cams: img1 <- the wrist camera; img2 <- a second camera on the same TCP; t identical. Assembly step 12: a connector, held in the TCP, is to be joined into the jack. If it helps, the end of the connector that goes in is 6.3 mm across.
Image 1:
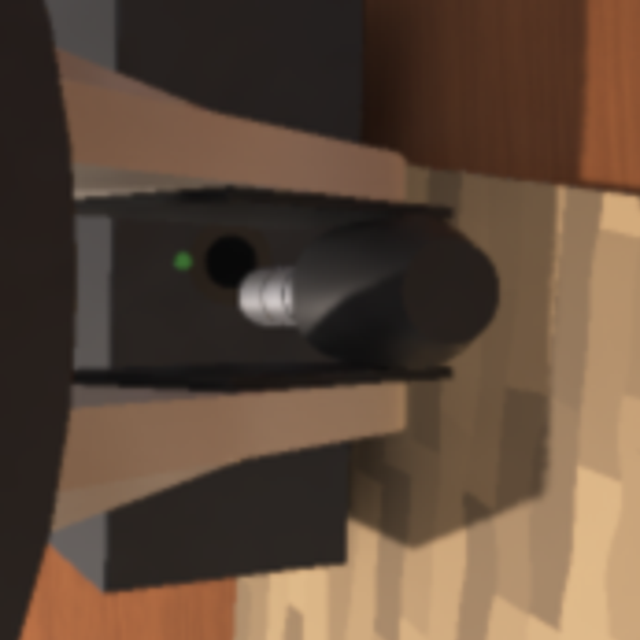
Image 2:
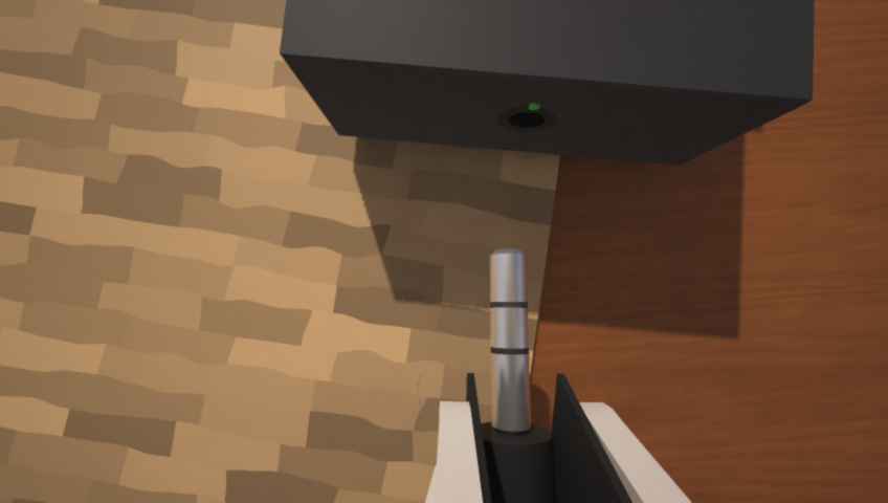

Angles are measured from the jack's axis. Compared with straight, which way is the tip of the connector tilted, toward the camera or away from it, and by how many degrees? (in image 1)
Away from the camera, 6°

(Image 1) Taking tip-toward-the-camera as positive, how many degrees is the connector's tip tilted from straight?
-6 degrees

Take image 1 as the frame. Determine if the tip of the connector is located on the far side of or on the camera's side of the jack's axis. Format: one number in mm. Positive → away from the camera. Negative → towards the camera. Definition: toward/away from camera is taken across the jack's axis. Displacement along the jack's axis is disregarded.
-5.1

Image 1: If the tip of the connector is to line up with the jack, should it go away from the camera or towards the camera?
Away

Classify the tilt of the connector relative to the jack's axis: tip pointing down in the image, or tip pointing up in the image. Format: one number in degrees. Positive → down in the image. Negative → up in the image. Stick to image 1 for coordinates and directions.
+4

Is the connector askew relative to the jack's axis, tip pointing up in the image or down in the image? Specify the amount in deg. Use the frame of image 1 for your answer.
Down, 4°

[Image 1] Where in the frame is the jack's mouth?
[231, 261]

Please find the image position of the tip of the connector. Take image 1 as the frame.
[265, 296]

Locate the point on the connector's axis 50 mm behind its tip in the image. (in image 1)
[444, 291]

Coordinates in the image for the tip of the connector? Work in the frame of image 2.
[507, 250]

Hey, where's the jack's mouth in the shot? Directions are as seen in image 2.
[526, 120]

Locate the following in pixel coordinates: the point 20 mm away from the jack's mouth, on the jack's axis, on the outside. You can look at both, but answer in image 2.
[518, 220]

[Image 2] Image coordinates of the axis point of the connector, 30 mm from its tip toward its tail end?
[511, 431]

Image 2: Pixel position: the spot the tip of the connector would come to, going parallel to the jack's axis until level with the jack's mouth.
[518, 106]

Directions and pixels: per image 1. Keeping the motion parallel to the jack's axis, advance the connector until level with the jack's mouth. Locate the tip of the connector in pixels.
[188, 281]
